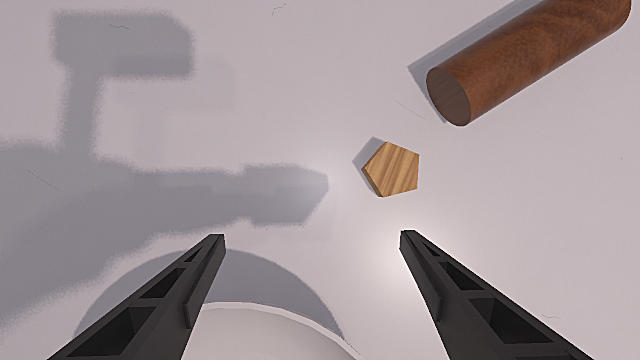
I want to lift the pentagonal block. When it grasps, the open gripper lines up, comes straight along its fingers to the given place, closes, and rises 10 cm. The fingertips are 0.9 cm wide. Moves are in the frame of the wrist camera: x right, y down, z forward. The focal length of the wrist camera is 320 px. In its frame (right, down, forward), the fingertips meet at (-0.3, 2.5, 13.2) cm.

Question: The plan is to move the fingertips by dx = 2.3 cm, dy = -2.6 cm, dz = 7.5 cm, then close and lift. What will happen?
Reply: A finger hits the pentagonal block on the way in.

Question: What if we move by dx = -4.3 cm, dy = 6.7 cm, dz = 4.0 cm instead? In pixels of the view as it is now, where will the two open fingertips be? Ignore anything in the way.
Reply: (166, 354) and (300, 350)

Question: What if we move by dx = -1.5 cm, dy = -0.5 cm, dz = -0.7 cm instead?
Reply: (181, 235) and (365, 231)

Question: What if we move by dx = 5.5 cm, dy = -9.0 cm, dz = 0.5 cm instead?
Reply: (357, 30) and (523, 29)

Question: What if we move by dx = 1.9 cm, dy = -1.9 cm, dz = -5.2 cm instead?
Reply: (241, 209) and (527, 204)

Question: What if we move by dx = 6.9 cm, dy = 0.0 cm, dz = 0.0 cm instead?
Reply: (393, 243) and (565, 239)

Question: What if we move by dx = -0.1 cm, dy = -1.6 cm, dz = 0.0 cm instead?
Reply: (222, 205) and (396, 202)

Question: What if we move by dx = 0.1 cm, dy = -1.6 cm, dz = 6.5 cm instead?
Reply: (258, 195) and (375, 193)
